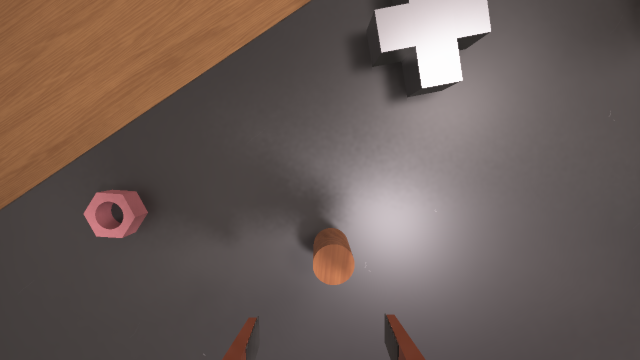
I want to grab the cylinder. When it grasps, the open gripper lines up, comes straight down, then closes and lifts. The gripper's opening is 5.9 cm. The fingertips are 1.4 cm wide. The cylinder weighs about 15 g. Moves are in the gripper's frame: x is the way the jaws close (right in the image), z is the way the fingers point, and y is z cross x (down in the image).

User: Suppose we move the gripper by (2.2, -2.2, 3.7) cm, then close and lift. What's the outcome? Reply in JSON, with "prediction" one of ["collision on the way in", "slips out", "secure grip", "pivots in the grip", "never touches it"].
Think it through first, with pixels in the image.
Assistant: Open fingertips: (308, 257) and (408, 255)
Their height above the table: 5.9 cm
Way in: clear.
Between the pads: nothing. They close 1.7 cm short of it.
Answer: {"prediction": "never touches it"}

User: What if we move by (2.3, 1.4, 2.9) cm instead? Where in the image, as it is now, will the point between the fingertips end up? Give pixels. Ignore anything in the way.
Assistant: (361, 321)

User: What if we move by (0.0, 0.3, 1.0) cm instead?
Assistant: (321, 323)

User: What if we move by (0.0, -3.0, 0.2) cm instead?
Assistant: (320, 265)

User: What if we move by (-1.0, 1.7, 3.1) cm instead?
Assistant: (303, 326)

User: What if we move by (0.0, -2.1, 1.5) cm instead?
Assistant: (320, 273)

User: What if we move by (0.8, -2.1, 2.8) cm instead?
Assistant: (335, 263)

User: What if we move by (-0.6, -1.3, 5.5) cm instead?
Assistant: (311, 260)
